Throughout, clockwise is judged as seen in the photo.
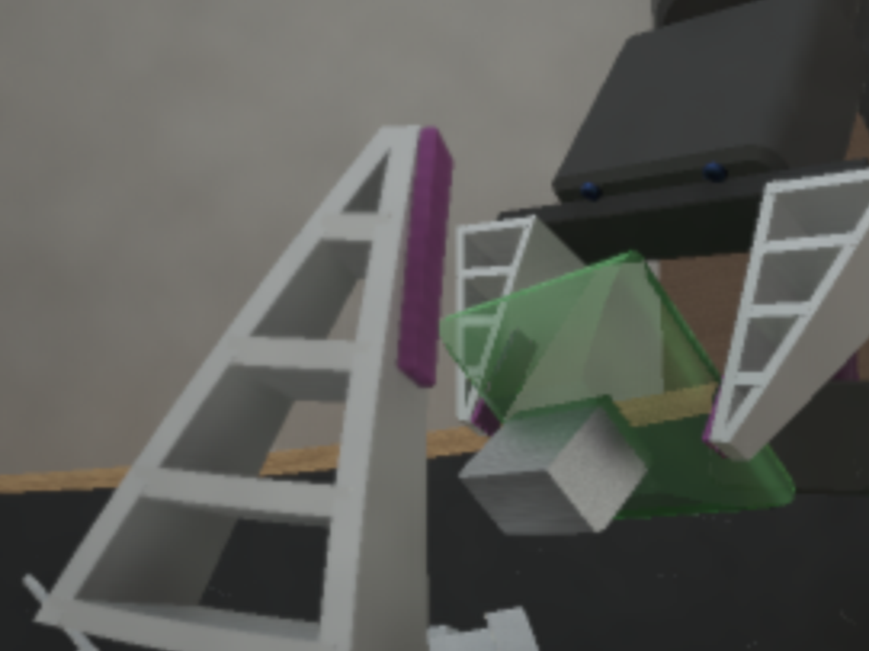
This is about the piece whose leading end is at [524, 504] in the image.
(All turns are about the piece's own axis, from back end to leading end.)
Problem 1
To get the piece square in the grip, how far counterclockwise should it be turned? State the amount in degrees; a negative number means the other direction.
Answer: -11
